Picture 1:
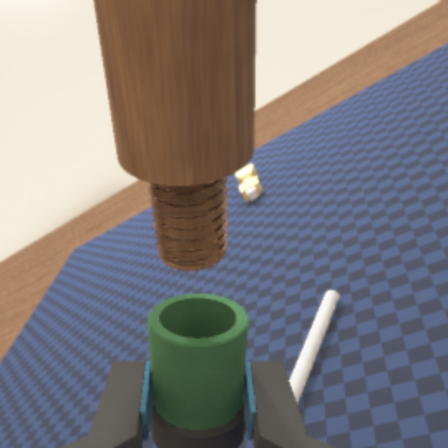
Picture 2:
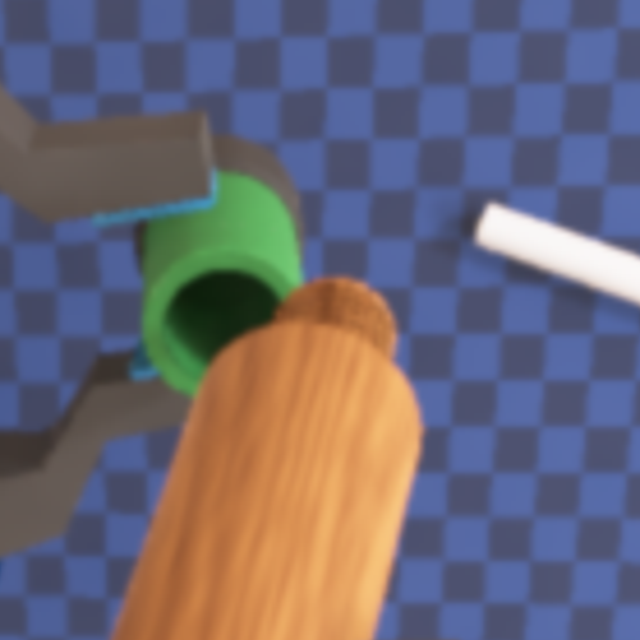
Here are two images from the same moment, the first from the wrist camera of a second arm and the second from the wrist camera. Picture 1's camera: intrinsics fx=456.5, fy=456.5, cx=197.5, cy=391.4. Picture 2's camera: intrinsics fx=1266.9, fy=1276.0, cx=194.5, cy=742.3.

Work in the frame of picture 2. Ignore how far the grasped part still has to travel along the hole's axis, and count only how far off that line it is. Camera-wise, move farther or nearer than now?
Farther

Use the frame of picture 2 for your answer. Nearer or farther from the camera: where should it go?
farther

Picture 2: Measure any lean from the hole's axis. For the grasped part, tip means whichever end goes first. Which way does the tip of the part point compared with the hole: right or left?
Right

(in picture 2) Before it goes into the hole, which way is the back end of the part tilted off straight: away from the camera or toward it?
The back end is tilted 2° toward the camera.

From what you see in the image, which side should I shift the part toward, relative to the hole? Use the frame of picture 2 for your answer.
The left

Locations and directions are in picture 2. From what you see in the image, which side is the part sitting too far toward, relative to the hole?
The right
